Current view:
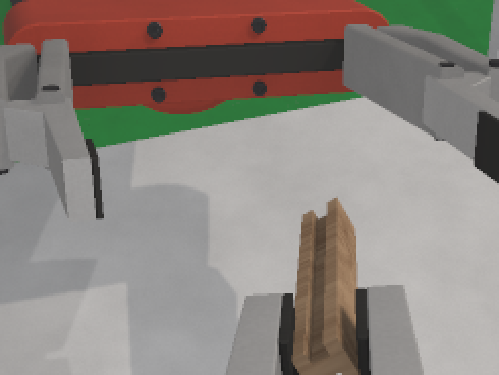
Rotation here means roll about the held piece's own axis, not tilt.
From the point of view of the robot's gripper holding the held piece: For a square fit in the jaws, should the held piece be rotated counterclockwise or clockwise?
clockwise
